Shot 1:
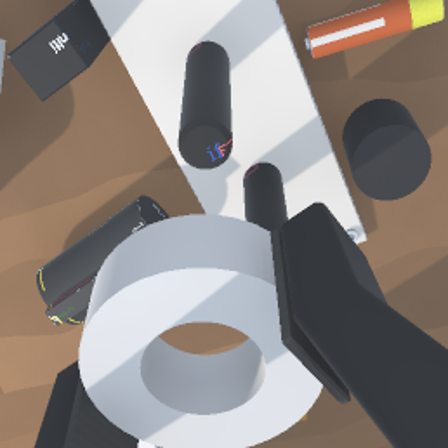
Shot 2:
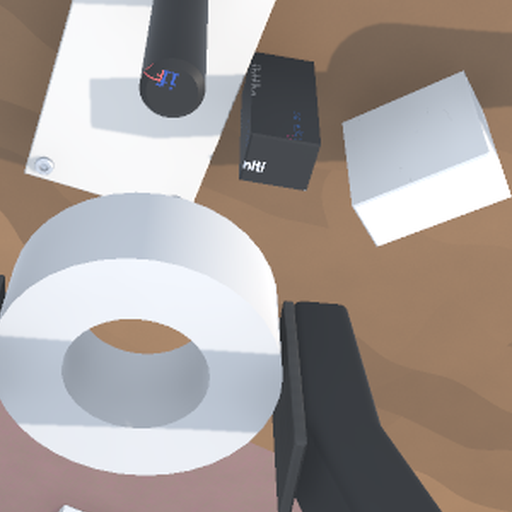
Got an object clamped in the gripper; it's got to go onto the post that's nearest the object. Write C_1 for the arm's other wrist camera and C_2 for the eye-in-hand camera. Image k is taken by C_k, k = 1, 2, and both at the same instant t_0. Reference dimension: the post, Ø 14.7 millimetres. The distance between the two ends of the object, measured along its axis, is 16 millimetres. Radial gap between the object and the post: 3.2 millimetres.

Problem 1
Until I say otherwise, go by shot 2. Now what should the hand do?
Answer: It's lined up and straight, so guide it straight on.
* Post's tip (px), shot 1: (205, 146)
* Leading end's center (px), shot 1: (204, 312)
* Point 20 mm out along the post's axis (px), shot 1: (204, 182)
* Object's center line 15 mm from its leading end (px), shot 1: (203, 366)
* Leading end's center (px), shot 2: (143, 303)
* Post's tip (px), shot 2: (172, 91)
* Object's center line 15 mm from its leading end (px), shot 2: (136, 370)
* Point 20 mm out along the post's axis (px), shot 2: (167, 136)
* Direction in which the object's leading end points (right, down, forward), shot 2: [0.06, -0.55, 0.83]
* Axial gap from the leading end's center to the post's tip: 73.0 mm
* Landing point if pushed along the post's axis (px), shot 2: (166, 91)
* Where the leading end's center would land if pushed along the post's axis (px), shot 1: (208, 144)

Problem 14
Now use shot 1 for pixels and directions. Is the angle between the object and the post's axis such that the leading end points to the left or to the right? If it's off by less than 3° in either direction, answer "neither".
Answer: neither

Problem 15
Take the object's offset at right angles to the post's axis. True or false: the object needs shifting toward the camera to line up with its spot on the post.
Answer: False

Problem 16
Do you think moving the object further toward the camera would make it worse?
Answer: Yes
